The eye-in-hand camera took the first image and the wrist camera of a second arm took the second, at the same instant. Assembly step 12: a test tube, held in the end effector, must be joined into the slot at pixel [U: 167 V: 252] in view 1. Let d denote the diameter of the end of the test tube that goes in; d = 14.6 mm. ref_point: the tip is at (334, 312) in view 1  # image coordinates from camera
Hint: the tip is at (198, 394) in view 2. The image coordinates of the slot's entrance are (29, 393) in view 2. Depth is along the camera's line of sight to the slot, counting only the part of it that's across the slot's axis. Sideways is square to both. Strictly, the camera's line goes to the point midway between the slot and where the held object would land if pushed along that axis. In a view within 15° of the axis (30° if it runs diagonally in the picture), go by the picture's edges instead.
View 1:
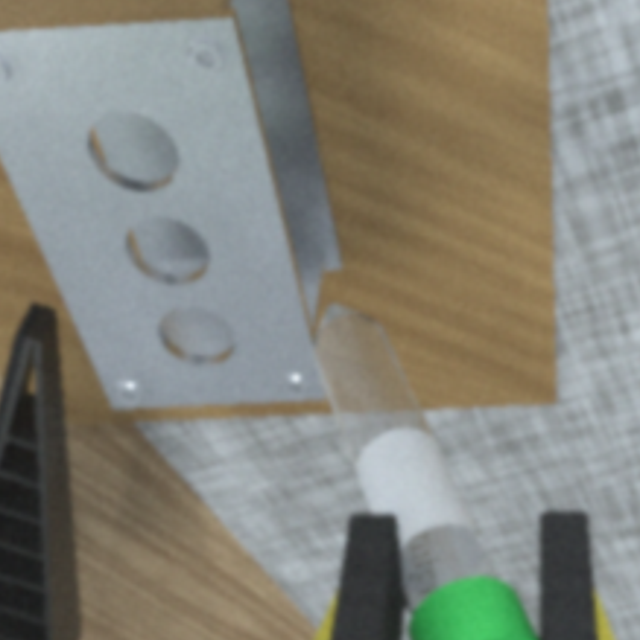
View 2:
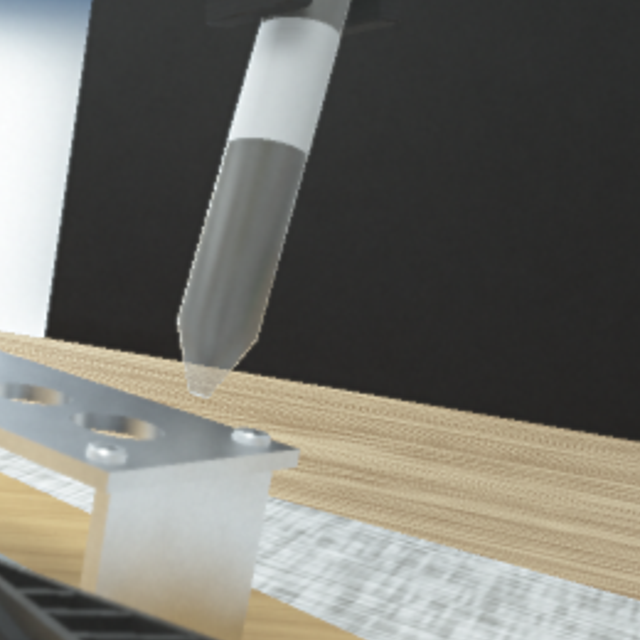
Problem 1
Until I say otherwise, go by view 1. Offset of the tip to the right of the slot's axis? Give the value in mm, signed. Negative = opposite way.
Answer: +33.0
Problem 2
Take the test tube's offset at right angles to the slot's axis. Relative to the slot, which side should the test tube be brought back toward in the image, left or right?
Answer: Left
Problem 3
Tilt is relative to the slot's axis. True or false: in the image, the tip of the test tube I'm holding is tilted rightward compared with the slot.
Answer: False
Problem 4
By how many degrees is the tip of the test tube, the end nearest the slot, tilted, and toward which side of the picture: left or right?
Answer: 15° to the left
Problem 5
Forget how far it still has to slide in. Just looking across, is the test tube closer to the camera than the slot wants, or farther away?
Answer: farther away
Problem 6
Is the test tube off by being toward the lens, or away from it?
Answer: Away from the lens, 2.5 mm.
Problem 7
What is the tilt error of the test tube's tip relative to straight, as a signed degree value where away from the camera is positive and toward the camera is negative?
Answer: +13°
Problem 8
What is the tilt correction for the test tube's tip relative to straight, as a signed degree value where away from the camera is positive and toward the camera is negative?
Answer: -13°
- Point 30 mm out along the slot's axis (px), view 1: (138, 358)
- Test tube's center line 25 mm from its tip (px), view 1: (364, 382)
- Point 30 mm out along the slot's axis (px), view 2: (51, 236)
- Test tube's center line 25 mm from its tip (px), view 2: (232, 271)
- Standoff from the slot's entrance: 2.1 mm
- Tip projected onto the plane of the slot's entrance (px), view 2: (196, 405)
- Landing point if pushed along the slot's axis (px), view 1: (335, 305)
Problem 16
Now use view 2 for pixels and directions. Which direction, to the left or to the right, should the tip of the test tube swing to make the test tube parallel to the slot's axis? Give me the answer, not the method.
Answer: Right
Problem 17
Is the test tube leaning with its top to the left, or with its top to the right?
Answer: Top to the right
